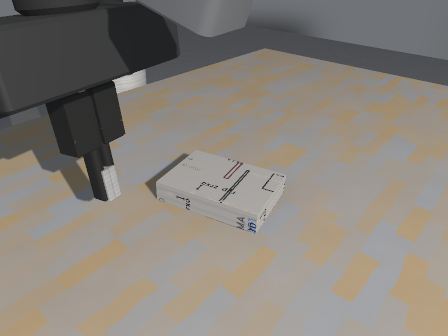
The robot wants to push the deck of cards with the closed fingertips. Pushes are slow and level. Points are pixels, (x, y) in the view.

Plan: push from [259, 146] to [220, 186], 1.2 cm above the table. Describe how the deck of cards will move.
It slides along with almost no turn.
